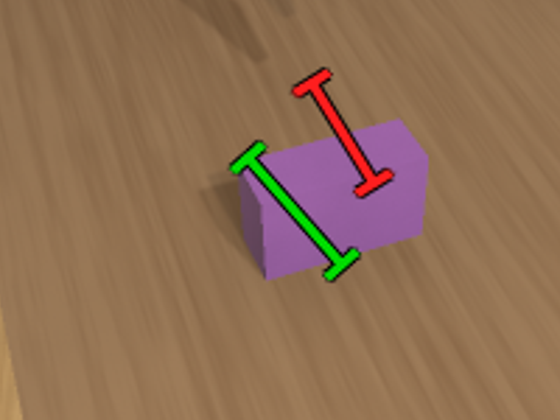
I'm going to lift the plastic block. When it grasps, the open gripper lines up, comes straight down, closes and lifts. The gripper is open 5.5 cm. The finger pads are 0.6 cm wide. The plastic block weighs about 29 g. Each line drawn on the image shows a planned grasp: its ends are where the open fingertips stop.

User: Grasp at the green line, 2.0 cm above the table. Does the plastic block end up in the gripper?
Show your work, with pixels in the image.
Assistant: Open fingertips: [247, 157] and [341, 264]
Way in: clear.
The fingers overlap it by 1.0 cm from their tips.
Width at the pads: 2.0 cm
Once gripped, the pads press on it head-on.
Weight: about 29 g
Center of mass: [332, 199], 1.6 cm horizontally from the middle of where it's gripped
The pads can hold that.
Answer: Yes.
